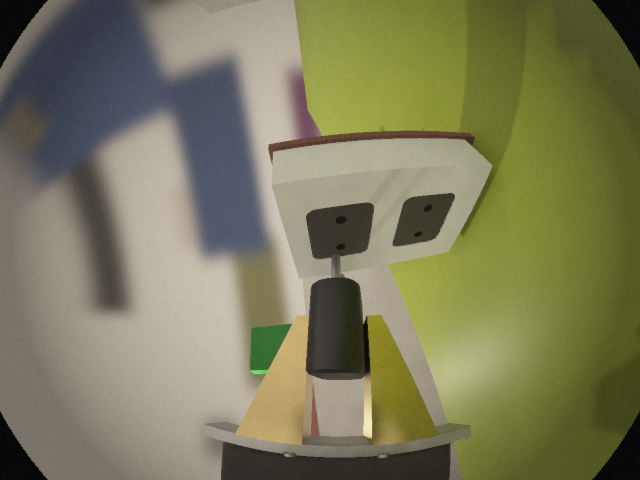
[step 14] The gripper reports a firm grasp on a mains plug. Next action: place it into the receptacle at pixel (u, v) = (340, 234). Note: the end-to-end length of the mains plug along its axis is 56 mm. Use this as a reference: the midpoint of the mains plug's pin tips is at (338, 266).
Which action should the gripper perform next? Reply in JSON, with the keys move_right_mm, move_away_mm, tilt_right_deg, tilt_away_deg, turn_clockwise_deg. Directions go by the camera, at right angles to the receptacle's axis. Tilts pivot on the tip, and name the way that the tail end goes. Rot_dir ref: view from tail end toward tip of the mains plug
{"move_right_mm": 4.7, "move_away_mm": -21.9, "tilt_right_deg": 10, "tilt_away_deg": 3, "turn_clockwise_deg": 8}

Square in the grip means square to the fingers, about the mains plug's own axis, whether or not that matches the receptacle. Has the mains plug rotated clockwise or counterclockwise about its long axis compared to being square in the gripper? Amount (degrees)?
Counterclockwise, 8°

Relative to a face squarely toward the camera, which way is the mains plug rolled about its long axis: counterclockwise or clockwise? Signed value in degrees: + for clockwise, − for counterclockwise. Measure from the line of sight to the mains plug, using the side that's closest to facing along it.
-8

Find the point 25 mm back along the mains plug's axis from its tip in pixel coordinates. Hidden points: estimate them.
(338, 310)

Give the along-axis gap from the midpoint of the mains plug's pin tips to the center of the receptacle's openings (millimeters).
2.9 mm

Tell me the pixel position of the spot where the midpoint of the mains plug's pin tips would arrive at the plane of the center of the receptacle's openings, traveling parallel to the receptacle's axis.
(337, 261)
